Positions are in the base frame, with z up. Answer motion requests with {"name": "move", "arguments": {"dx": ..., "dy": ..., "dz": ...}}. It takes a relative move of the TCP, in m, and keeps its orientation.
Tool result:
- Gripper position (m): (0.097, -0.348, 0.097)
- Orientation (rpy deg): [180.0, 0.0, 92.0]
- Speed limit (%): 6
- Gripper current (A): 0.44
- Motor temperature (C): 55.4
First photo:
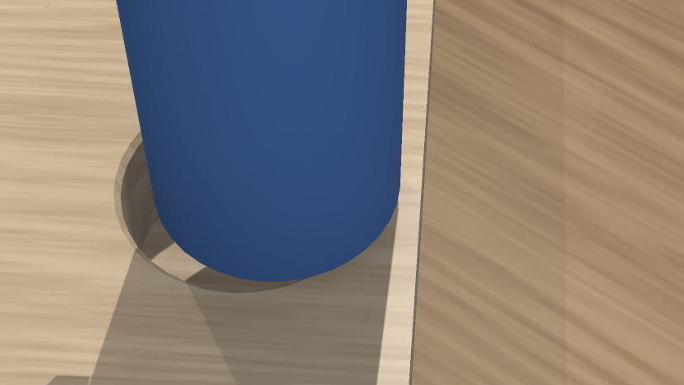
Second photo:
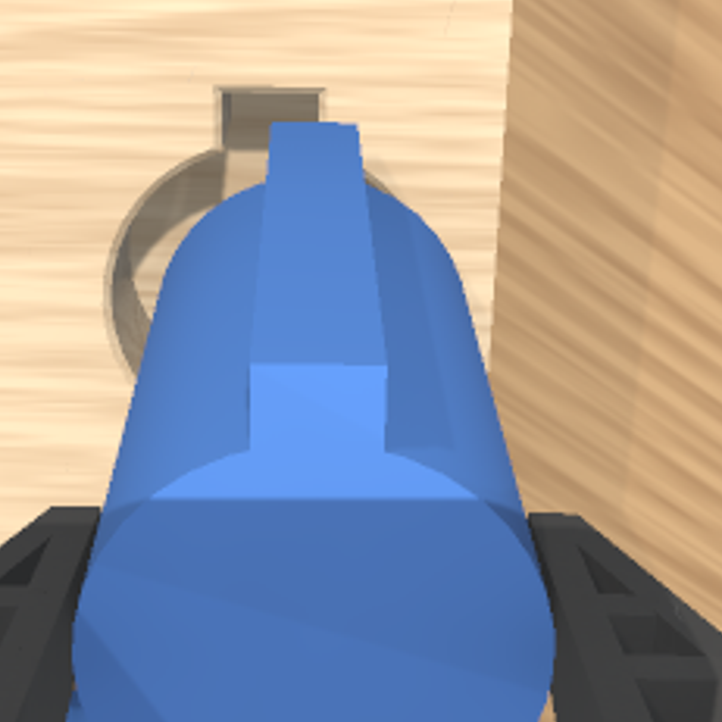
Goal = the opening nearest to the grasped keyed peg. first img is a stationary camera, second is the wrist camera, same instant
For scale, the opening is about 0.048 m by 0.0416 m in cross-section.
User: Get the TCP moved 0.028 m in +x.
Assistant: {"name": "move", "arguments": {"dx": 0.028, "dy": 0.000, "dz": 0.000}}
